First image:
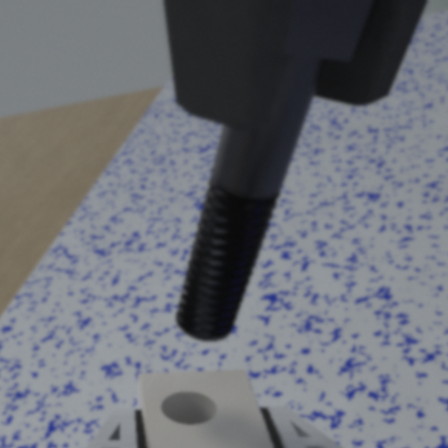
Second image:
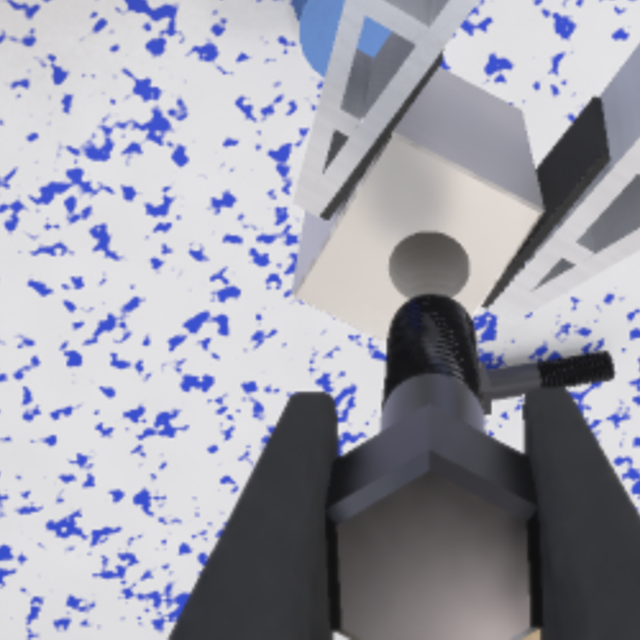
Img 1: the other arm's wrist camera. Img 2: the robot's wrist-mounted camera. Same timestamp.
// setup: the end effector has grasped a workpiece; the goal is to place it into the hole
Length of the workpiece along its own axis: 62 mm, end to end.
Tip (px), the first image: [203, 323]
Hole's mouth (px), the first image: [188, 407]
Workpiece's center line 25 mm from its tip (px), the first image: [238, 205]
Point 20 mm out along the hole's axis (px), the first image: [195, 327]
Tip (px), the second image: [432, 334]
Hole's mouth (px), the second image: [429, 267]
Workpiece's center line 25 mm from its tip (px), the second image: [432, 407]
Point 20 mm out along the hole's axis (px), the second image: [431, 341]
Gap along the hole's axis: 22.1 mm
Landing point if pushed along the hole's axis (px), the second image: [429, 253]
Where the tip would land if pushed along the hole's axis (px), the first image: [195, 413]

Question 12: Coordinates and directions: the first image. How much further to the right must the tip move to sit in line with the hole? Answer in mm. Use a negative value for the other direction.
-1.6

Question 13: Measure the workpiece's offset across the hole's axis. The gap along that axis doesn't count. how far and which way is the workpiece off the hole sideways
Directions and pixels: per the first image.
1.6 mm right

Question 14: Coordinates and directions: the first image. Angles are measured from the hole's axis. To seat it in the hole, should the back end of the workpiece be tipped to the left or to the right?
left

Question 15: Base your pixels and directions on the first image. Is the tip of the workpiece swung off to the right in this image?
No.

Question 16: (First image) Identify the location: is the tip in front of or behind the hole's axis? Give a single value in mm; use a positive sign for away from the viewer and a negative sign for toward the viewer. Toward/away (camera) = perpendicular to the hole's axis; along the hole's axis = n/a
-1.9

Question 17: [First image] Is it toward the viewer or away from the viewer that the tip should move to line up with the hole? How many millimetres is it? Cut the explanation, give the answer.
1.9 mm away

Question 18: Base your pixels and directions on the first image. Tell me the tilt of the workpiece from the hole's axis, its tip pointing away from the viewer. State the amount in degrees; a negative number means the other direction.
9

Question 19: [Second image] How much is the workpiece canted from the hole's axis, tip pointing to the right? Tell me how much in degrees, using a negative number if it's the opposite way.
1

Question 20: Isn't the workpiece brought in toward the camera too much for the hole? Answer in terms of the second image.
Yes
